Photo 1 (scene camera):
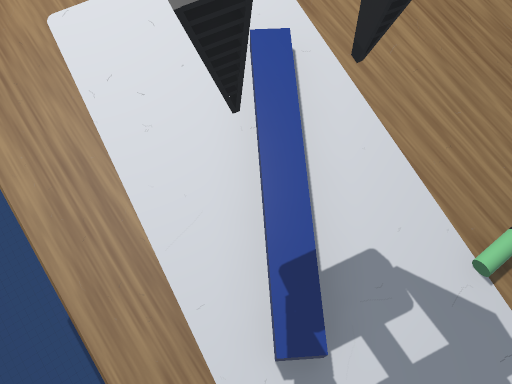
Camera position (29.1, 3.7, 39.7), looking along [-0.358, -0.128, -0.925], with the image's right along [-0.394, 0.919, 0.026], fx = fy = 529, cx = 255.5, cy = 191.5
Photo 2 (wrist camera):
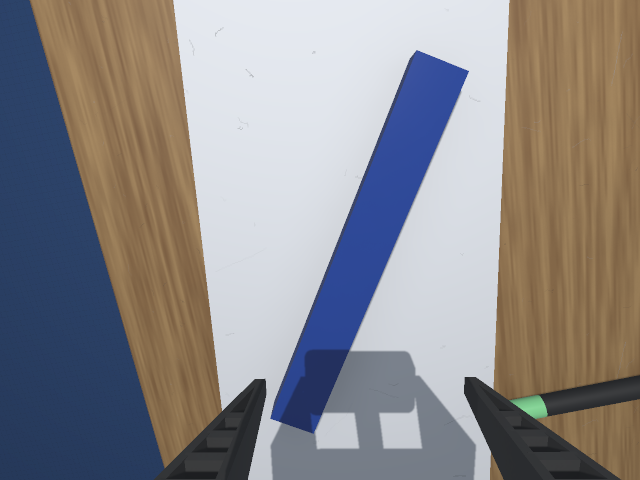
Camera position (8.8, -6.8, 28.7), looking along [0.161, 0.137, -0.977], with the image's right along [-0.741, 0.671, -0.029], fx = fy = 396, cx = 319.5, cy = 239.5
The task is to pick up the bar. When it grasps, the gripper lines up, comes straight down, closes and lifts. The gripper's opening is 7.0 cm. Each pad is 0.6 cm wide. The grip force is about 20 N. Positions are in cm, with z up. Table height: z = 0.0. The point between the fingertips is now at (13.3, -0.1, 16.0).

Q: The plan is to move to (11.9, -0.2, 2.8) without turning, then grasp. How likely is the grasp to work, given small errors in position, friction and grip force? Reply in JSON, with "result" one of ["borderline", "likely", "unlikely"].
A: {"result": "unlikely"}
